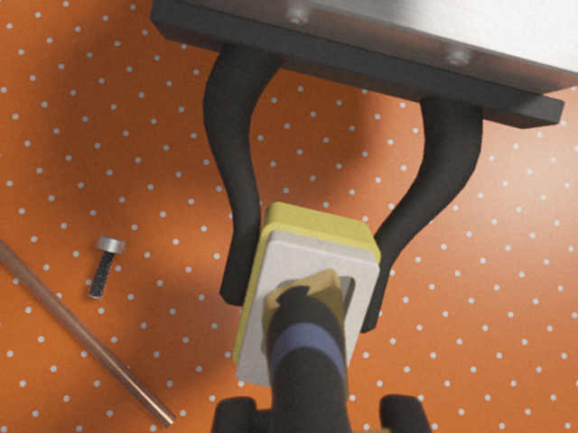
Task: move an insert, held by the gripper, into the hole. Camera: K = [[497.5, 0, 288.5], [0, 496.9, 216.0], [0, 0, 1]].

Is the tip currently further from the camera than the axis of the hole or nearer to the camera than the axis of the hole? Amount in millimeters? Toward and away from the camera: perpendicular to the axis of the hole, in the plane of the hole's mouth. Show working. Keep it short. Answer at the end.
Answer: Tip at [304, 325], hole at [304, 325]
Gap along the axis ≈ 0.2 mm
Pushed straight in, it lands at [304, 325]
Its miss has a component of 0.3 px nearer to the camera
Scale that way ≈ 4.03 px/mm
Offset = 0.3 / 4.03 = 0.1 mm
Final answer: 0.1 mm nearer
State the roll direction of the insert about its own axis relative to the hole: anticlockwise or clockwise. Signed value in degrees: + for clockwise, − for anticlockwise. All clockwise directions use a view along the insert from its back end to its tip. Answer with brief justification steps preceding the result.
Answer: Across its tip, its midline runs from [269, 328] to [339, 322]
Matched to the hole, that would run from [269, 318] to [338, 333]
So it's rolled about 19° anticlockwise
Final answer: -19
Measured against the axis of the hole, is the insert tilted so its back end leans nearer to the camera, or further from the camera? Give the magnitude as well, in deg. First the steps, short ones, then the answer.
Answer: If it were straight, the insert would be seen about 30° from end-on
It's seen about 30° from end-on
Its back end leans 30 - 30 = 0°
Final answer: 0°
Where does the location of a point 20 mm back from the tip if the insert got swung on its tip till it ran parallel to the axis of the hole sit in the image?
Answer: [307, 383]
